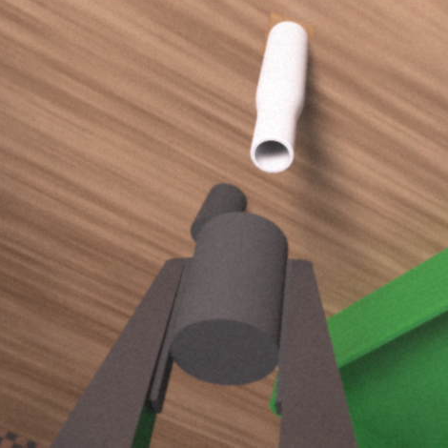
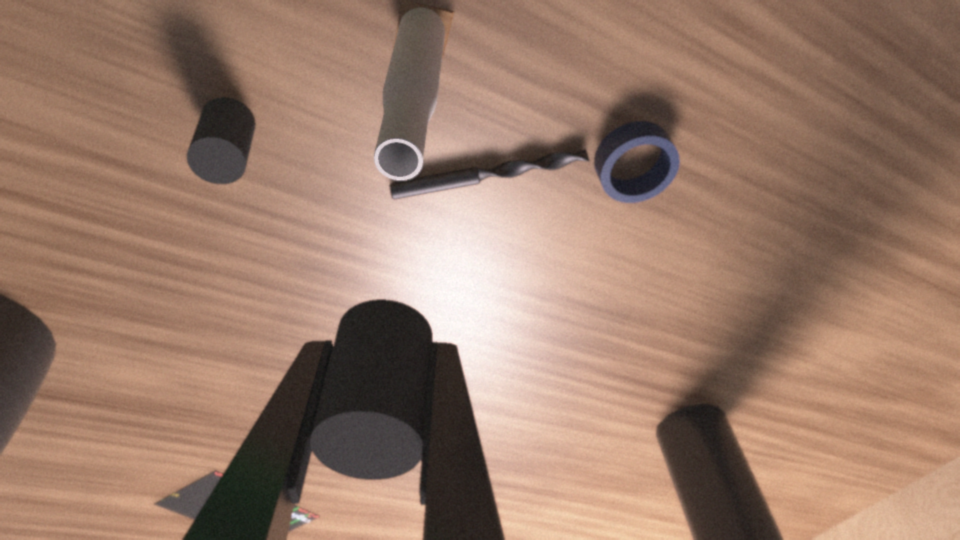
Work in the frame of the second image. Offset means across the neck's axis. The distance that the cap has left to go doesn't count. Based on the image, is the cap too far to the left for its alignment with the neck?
No

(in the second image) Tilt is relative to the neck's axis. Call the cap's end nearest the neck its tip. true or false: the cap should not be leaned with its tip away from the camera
true

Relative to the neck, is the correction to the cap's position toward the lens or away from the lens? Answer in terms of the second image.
Toward the lens
